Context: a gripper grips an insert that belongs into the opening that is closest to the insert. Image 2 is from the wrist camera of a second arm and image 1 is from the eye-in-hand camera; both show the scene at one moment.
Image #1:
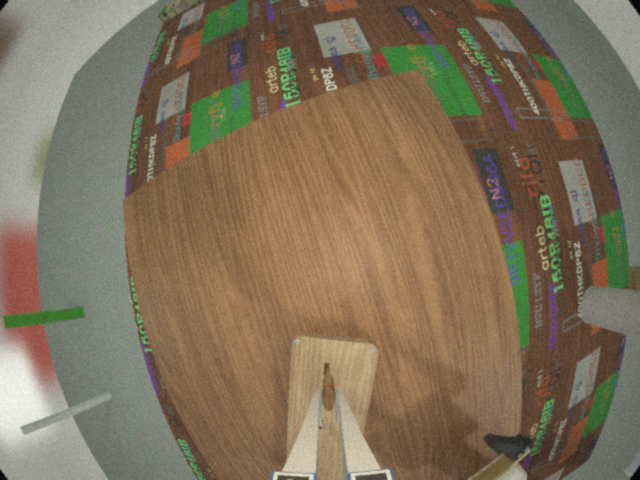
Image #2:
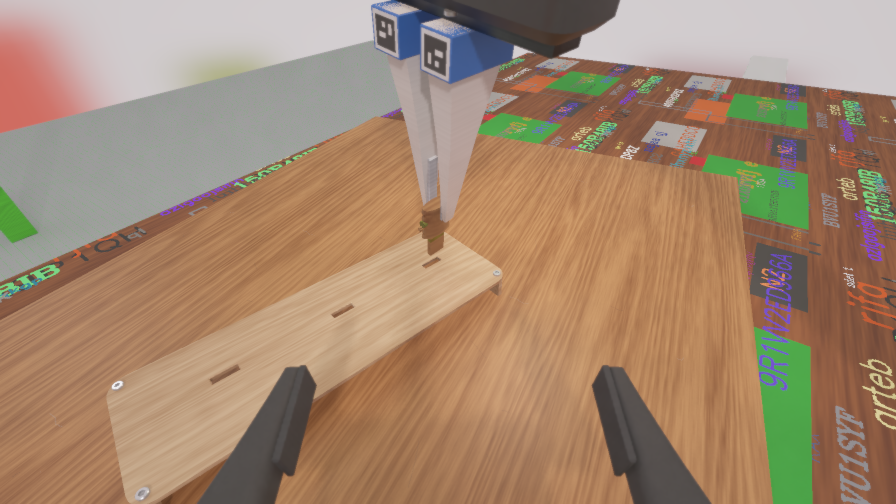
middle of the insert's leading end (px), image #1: (328, 373)
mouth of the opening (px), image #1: (326, 369)
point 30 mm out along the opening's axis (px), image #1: (320, 385)
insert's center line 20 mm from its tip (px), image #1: (328, 385)
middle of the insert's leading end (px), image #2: (435, 250)
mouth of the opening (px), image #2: (431, 262)
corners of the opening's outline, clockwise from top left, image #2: (421, 265), (437, 256), (441, 259), (425, 268)
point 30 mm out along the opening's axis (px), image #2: (428, 225)
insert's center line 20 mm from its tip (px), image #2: (436, 228)
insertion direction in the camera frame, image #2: [0.02, 0.78, 0.62]
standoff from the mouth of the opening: 10.4 mm
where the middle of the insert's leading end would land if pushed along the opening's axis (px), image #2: (436, 263)
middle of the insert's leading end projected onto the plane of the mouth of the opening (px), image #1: (329, 368)

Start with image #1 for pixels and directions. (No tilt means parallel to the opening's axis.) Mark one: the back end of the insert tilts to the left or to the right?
right

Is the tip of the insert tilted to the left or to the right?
The tip is tilted to the left.

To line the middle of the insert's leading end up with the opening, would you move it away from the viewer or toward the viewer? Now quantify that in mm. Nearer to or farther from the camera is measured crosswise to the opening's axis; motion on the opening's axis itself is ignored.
2.4 mm away

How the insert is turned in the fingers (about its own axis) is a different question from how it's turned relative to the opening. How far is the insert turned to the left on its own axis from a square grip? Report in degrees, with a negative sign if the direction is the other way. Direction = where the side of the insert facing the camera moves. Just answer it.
0
